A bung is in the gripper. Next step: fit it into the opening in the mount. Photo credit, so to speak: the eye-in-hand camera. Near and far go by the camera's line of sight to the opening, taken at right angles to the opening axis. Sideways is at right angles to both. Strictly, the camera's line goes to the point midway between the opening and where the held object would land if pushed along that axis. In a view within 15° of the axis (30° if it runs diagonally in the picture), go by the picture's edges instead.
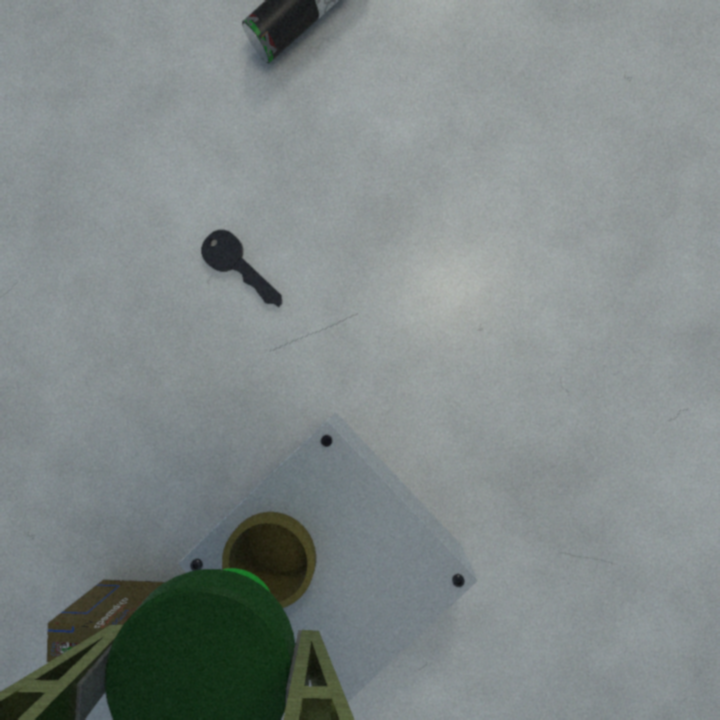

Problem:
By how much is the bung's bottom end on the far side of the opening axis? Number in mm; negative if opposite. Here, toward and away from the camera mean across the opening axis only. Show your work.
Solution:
Leading end at (230, 613), opening at (267, 563)
Gap along the axis ≈ 39.2 mm
Pushed straight in, it lands at (268, 549)
Its miss has a component of 12.4 px towards the camera
Scale that way ≈ 2.56 px/mm
Offset = 12.4 / 2.56 = 4.8 mm
=> -4.8
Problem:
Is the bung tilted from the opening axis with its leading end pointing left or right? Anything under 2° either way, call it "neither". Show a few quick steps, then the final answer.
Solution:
Leading end at (230, 613)
20 mm back along its center line: (204, 667)
If it were straight, that would be at (198, 666)
The difference has a component of 4.9 px right
At about 4.23 px/mm, that's 4.9 / 4.23 = 1.2 mm
Its tail end leans asin(1.2 / 20) = 3° that way, so its leading end points left
=> left
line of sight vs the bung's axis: 35°
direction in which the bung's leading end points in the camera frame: [-0.02, 0.01, 1.00]
